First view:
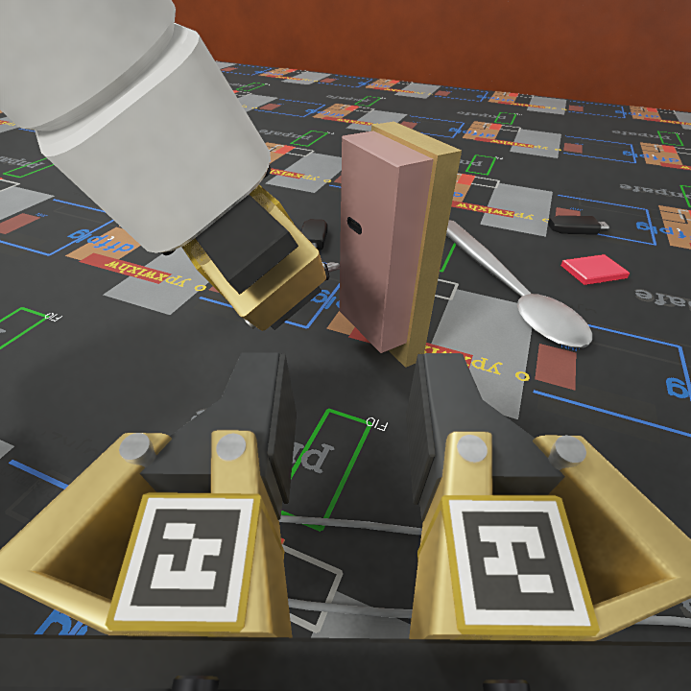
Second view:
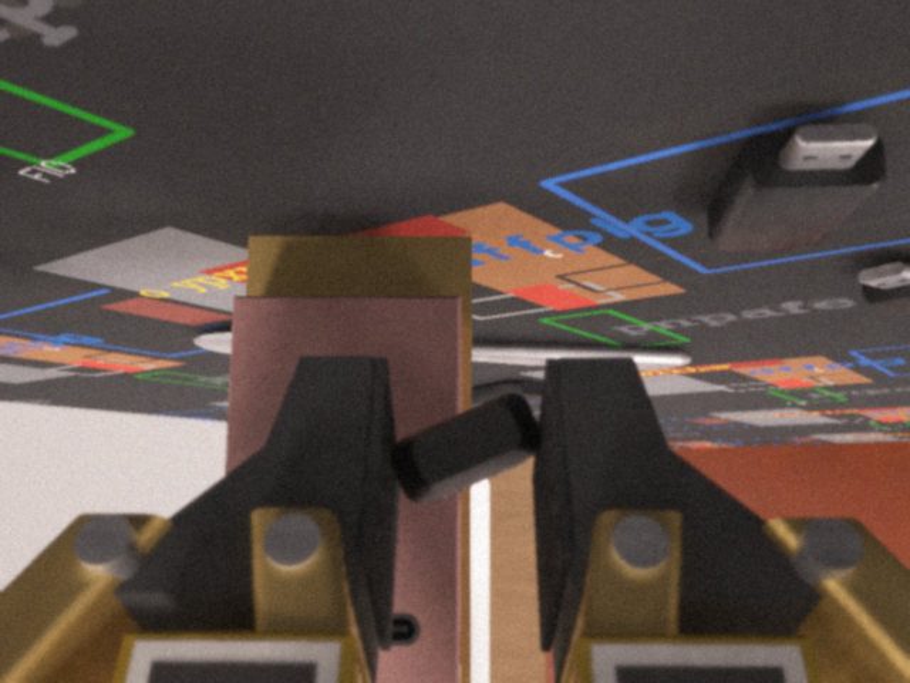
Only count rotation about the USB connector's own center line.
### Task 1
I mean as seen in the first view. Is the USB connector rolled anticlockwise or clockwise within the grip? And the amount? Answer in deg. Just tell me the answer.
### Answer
anticlockwise, 24°
